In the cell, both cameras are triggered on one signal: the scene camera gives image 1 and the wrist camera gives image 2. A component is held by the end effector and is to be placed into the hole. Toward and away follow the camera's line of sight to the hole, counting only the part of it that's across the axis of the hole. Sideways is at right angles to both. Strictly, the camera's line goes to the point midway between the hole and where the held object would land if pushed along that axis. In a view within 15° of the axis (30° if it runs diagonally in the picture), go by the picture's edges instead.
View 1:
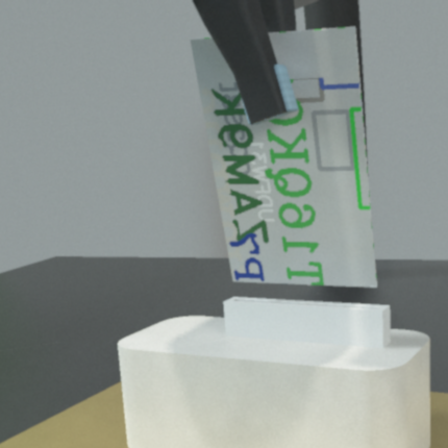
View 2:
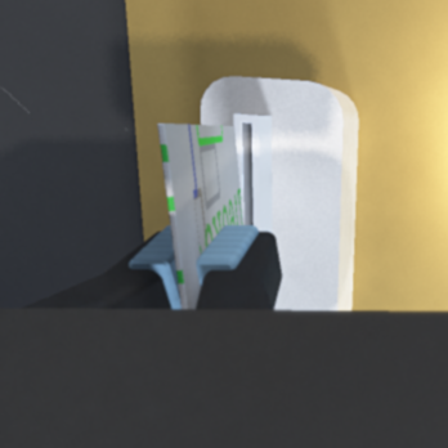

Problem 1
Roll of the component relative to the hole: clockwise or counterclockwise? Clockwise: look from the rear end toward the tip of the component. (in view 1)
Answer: Counterclockwise

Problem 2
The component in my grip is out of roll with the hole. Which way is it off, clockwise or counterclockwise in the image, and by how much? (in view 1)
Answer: Counterclockwise, by 4.0°.

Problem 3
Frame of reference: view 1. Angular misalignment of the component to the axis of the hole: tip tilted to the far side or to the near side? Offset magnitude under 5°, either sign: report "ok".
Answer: Far side

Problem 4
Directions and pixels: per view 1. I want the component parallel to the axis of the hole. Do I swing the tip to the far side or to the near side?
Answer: Near side

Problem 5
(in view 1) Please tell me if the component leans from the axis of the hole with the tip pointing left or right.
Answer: Right

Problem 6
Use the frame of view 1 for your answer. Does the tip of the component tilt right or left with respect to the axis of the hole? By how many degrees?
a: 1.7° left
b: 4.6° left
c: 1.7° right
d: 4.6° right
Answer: d

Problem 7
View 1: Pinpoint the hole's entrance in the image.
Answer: [304, 303]

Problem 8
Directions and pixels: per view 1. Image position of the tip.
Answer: [302, 284]

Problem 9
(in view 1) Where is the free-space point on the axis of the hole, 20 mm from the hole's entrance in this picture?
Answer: [301, 248]

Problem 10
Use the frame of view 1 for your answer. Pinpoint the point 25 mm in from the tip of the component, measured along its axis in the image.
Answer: [294, 218]

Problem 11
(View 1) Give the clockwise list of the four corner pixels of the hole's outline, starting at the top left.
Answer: [232, 300], [236, 298], [380, 306], [377, 308]

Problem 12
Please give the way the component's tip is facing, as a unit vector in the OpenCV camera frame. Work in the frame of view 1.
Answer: [0.12, 0.88, 0.47]

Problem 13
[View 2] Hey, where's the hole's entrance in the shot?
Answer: [248, 208]

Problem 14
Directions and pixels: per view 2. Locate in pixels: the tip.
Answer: [241, 211]

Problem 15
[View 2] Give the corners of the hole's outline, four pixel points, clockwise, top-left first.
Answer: [241, 122], [251, 123], [254, 286], [245, 286]

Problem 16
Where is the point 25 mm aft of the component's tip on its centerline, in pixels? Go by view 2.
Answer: [231, 226]

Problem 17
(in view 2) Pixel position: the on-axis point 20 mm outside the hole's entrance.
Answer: [224, 219]

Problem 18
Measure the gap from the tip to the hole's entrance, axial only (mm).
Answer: 7

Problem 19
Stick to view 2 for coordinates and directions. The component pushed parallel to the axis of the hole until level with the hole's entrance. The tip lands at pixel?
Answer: [248, 208]

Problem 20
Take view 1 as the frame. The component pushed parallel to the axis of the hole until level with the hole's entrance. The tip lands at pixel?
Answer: [303, 303]

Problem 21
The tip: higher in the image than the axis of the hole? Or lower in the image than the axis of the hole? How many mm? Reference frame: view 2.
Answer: 0 mm

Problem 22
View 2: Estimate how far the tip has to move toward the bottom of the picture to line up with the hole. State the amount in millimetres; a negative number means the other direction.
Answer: 0
